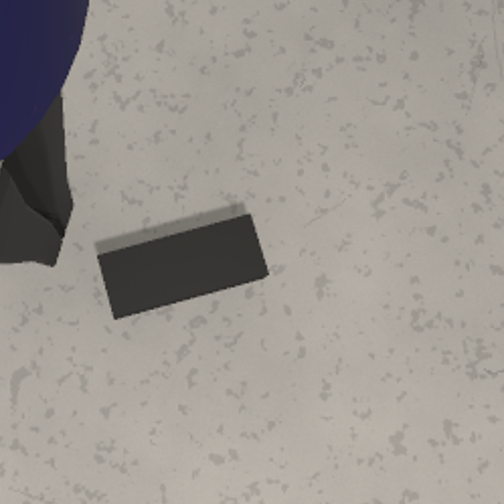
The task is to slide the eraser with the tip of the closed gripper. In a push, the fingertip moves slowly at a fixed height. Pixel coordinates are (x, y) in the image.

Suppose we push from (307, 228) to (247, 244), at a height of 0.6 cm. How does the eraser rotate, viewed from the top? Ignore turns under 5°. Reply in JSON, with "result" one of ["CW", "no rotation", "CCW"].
{"result": "no rotation"}
